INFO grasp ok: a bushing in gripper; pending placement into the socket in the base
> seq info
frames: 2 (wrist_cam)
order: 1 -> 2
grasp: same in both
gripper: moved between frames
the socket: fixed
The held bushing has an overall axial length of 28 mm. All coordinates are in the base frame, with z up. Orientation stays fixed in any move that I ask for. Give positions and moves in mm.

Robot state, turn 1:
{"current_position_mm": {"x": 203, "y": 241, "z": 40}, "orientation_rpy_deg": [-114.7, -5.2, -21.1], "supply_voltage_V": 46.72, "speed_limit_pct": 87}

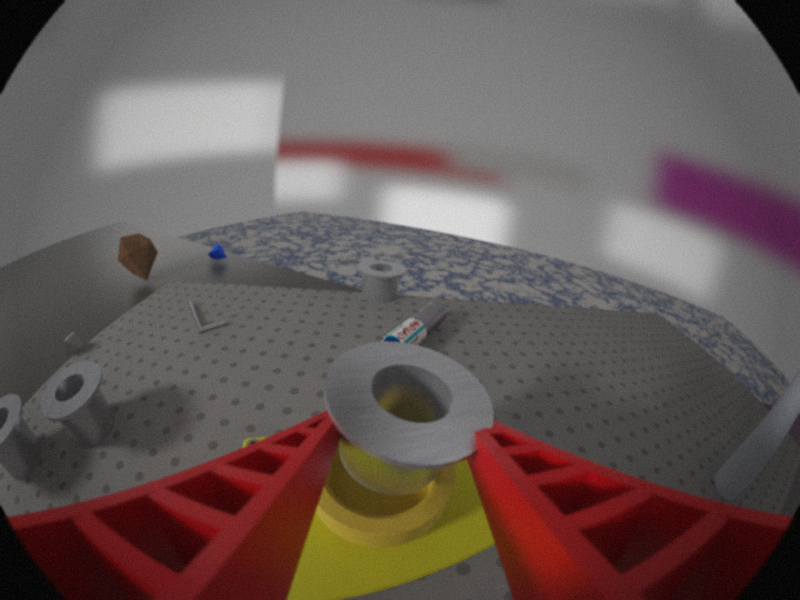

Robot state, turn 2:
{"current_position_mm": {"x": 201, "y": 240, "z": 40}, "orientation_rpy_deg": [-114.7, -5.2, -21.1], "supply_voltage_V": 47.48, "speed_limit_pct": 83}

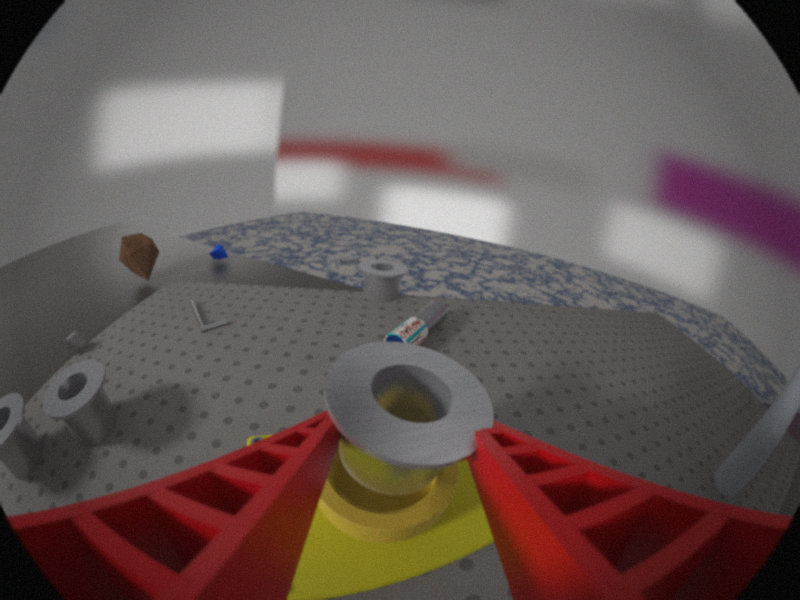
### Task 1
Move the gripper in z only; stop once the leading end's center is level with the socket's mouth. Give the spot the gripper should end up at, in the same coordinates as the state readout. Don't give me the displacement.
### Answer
{"x": 201, "y": 240, "z": 33}
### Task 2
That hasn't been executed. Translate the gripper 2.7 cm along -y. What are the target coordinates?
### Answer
{"x": 201, "y": 213, "z": 40}
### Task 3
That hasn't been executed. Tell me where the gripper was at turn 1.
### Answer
{"x": 203, "y": 241, "z": 40}
